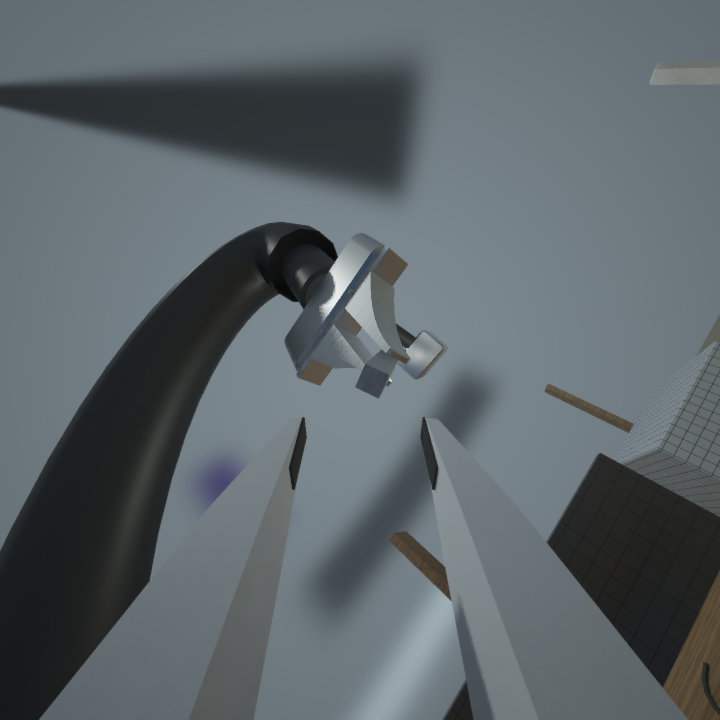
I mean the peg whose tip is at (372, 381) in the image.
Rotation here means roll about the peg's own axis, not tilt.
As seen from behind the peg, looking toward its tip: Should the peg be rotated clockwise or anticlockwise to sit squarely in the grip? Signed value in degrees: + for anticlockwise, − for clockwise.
13

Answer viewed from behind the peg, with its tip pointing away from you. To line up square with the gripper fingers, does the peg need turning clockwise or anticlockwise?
Anticlockwise

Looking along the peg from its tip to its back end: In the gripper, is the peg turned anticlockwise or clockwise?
Anticlockwise

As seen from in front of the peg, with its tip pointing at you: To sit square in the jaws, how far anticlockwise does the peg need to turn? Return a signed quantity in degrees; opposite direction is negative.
-13
